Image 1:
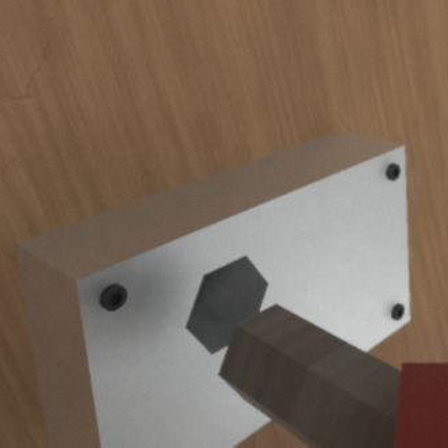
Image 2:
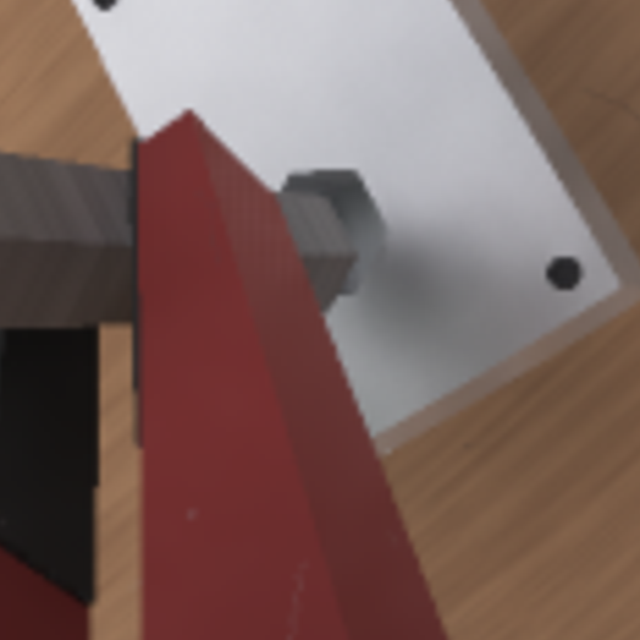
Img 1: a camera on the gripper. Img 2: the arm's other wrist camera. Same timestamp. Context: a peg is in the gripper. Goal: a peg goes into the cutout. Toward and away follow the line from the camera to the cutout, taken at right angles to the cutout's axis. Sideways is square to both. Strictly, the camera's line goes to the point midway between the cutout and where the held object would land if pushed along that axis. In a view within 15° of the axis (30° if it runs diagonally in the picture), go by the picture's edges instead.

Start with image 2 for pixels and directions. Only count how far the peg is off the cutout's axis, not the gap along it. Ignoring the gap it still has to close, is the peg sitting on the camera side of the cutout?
Yes

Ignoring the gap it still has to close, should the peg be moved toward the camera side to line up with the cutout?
No

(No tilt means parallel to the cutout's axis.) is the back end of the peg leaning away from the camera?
no

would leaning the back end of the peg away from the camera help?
yes

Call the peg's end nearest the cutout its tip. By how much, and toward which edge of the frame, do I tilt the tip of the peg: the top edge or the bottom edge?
2° toward the bottom edge

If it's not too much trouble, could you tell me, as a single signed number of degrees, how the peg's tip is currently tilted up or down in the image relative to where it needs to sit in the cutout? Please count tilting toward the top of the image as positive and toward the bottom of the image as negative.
+2°
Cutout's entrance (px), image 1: [229, 304]
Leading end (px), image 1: [259, 350]
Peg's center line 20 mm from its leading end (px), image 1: [333, 396]
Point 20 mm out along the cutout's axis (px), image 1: [295, 338]
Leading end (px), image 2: [295, 256]
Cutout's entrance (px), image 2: [321, 232]
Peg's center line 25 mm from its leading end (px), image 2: [205, 253]
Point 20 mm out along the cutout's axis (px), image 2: [257, 222]
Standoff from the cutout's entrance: 16.4 mm
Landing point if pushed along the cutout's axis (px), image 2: [345, 262]
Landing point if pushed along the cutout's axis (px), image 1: [206, 321]
